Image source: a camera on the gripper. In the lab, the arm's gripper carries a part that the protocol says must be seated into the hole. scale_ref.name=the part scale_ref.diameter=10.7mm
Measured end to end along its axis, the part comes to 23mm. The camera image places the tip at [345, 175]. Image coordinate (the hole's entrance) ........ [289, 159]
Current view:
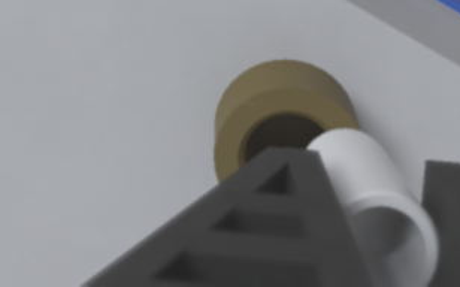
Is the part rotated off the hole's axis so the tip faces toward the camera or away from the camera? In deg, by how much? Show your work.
Tip at [345, 175]
20 mm back along its center line: [376, 239]
If it were straight, that would be at [371, 281]
The difference has a component of 37.6 px toward the camera
At about 9.77 px/mm, that's 37.6 / 9.77 = 3.8 mm
Its tail end leans asin(3.8 / 20) = 11° that way, so its tip points away from the camera
So: Away, 11°
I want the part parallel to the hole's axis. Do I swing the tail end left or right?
Left
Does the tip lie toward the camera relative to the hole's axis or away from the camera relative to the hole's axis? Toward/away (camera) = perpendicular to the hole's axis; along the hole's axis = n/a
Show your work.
Tip at [345, 175], hole at [289, 159]
Gap along the axis ≈ 15.6 mm
Pushed straight in, it lands at [330, 116]
Its miss has a component of 36.2 px toward the camera
Scale that way ≈ 7.12 px/mm
Offset = 36.2 / 7.12 = 5.1 mm
So: Toward
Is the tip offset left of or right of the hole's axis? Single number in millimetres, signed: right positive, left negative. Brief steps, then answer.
Tip at [345, 175], hole at [289, 159]
Gap along the axis ≈ 15.6 mm
Pushed straight in, it lands at [330, 116]
Its miss has a component of 48.4 px right
Scale that way ≈ 7.56 px/mm
Offset = 48.4 / 7.56 = 6.4 mm
So: 6.4
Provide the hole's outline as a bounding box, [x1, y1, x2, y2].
[244, 117, 335, 201]
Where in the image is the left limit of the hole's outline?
[245, 166]
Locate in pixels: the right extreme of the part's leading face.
[391, 167]
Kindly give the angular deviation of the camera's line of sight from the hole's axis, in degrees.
27°
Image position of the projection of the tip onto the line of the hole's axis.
[298, 224]
